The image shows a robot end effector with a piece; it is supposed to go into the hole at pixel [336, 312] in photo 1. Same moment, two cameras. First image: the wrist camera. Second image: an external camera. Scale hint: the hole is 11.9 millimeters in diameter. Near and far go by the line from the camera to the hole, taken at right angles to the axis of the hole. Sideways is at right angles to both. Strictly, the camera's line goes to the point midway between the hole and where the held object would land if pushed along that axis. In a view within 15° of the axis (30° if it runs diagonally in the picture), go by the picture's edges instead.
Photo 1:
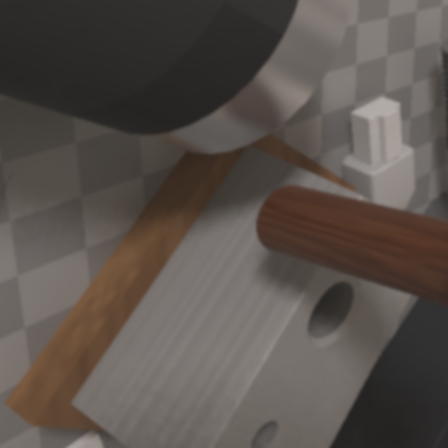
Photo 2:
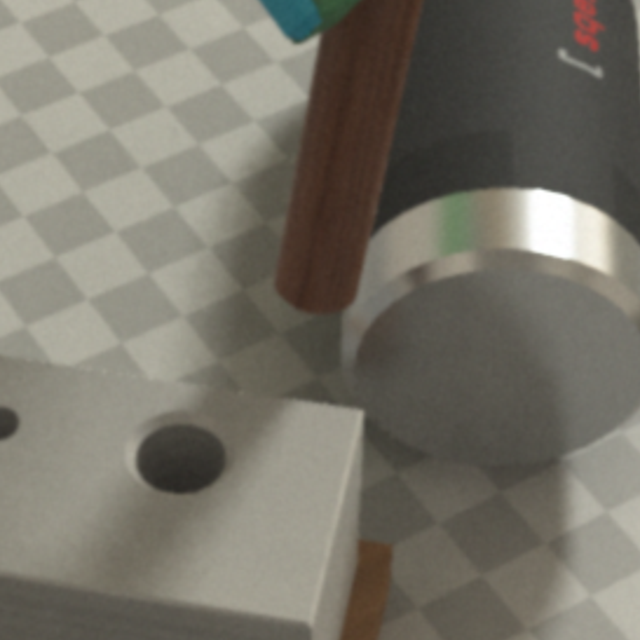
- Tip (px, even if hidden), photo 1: (280, 216)
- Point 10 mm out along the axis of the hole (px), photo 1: (372, 332)
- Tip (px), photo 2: (313, 295)
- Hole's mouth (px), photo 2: (180, 452)
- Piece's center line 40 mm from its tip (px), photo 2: (365, 45)
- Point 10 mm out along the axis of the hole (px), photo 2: (177, 401)
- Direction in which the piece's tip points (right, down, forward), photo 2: [-0.14, 0.72, 0.68]
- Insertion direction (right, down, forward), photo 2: [0.01, 0.63, 0.78]
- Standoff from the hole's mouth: 1.0 mm
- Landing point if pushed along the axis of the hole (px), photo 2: (313, 300)
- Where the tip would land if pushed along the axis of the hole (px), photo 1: (276, 214)
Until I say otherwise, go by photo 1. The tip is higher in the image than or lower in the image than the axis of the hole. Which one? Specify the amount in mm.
Higher, 10.1 mm
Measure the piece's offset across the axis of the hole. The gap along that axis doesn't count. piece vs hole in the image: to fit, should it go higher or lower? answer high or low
low
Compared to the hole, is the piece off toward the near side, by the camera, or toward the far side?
Toward the near side, 30.7 mm.
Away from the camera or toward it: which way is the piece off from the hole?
toward
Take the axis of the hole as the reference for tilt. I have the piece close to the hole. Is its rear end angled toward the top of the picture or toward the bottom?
Top
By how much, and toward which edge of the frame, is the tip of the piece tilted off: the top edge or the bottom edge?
6° toward the bottom edge
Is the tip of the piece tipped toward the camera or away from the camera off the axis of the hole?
Away
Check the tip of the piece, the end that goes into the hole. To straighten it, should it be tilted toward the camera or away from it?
Toward the camera
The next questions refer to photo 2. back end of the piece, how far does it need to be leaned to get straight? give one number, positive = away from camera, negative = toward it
-8°
